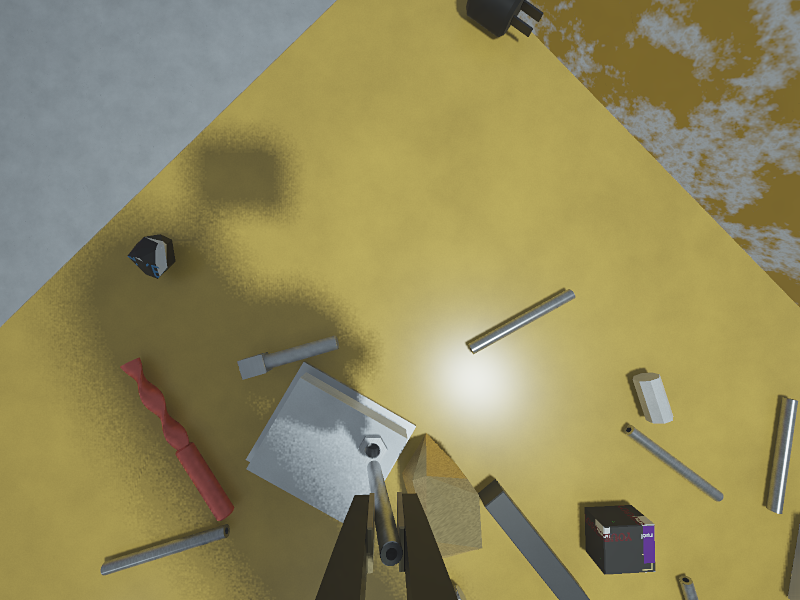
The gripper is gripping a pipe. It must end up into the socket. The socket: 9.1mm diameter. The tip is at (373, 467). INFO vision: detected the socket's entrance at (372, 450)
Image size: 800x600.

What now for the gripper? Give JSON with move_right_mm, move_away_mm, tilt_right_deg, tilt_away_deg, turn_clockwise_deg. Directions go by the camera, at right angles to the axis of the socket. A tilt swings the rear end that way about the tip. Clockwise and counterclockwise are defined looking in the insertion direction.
{"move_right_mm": -1.5, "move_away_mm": -2.6, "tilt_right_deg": -6, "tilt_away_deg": 7, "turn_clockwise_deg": 0}
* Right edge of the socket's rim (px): (379, 451)
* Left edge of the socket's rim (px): (365, 450)
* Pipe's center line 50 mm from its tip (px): (382, 509)
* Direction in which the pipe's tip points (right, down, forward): [-0.15, 0.12, 0.98]
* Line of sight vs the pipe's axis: 19.6°
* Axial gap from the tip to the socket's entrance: 15.9 mm
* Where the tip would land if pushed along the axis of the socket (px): (374, 455)
